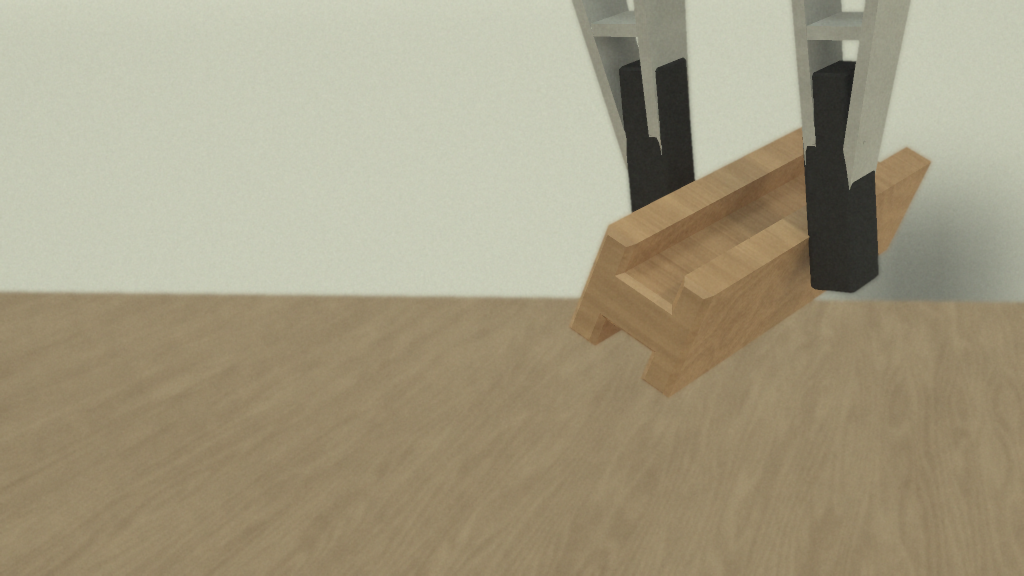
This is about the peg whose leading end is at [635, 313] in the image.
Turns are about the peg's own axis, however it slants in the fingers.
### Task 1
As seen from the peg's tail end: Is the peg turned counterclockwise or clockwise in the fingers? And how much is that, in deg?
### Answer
28.1° counterclockwise
